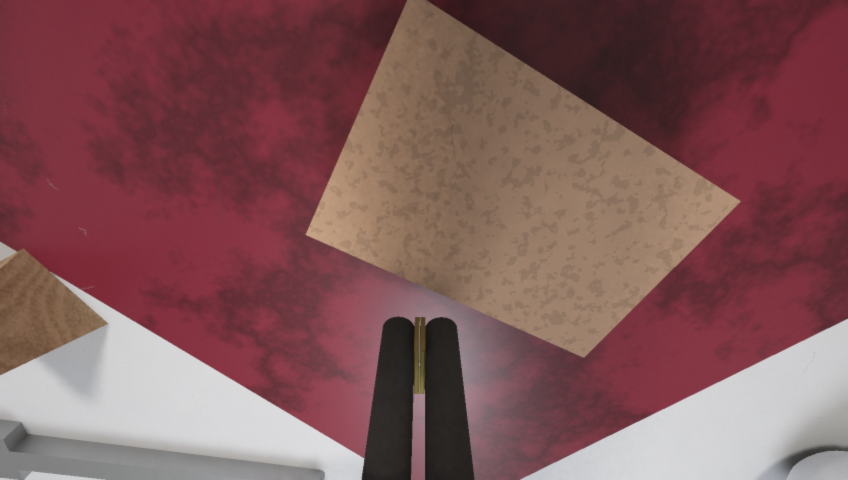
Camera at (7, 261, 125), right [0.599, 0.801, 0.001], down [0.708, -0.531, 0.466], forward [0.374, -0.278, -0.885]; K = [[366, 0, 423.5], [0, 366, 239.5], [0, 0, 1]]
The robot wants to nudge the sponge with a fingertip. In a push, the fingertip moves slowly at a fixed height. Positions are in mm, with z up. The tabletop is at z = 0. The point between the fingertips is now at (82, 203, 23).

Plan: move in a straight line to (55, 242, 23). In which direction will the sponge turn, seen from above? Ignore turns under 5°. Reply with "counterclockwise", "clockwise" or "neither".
clockwise

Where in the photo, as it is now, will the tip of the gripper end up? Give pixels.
(468, 227)
